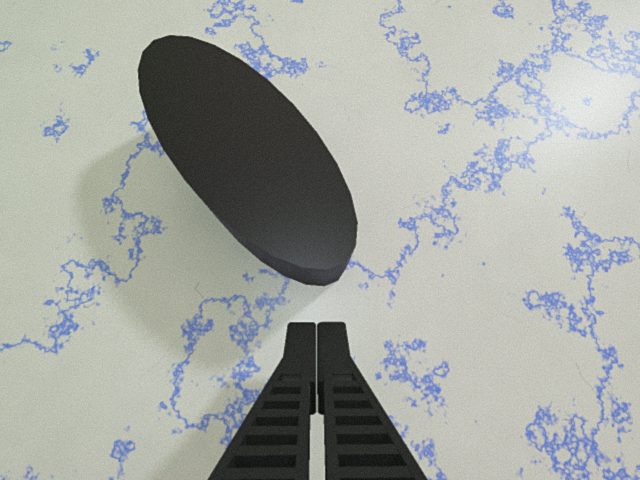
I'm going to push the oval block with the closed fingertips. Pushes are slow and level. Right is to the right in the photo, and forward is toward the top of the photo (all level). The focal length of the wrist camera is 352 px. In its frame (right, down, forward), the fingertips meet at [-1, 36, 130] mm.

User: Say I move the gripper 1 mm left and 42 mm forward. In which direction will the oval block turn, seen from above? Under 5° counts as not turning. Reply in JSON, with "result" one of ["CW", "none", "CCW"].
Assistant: {"result": "CCW"}

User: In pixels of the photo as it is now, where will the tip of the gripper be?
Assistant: [314, 228]

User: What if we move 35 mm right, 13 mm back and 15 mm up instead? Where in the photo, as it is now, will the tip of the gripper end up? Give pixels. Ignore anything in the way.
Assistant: [425, 380]

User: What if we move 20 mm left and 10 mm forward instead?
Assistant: [263, 309]

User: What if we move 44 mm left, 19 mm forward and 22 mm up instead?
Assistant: [181, 275]
